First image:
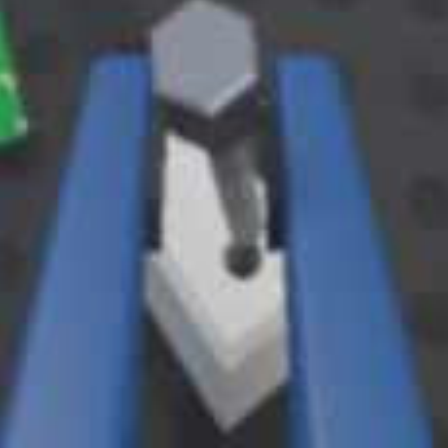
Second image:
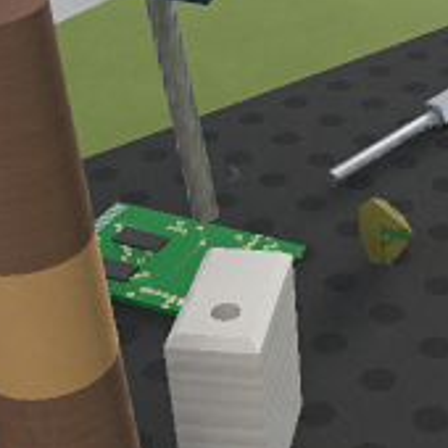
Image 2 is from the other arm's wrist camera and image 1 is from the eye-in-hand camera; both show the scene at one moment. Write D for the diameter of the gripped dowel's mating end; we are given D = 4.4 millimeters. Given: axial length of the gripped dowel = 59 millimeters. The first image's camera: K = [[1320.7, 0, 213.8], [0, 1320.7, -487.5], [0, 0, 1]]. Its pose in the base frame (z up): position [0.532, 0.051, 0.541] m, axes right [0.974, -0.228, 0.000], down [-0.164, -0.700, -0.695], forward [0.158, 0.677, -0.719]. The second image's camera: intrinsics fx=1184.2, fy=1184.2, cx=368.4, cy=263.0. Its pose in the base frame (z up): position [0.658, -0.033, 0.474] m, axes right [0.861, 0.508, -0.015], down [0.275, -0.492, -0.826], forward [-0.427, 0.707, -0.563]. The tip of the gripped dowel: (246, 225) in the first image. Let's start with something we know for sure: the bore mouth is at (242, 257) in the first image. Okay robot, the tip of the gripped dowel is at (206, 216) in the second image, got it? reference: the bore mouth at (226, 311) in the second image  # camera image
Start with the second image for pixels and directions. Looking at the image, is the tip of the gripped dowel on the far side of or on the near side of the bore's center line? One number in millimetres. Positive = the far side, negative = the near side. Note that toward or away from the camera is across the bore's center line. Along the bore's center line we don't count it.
-1
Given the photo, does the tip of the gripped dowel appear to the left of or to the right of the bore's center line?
Left
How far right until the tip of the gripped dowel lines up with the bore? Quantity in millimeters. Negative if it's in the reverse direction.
2
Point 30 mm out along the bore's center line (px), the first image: (246, 182)
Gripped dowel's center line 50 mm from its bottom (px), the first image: (211, 86)
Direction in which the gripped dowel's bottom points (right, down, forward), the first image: [0.08, 0.66, 0.75]
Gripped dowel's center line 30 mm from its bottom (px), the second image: (170, 50)
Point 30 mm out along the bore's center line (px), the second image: (210, 165)
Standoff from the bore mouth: 21 mm
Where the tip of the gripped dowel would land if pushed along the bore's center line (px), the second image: (217, 317)
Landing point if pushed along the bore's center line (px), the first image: (243, 275)
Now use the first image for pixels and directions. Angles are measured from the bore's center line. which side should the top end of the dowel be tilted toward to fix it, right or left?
right
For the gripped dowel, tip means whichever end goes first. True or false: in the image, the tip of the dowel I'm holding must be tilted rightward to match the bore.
False
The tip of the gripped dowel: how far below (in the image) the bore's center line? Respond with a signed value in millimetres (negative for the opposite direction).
2
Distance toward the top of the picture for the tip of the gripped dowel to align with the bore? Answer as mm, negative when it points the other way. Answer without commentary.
2
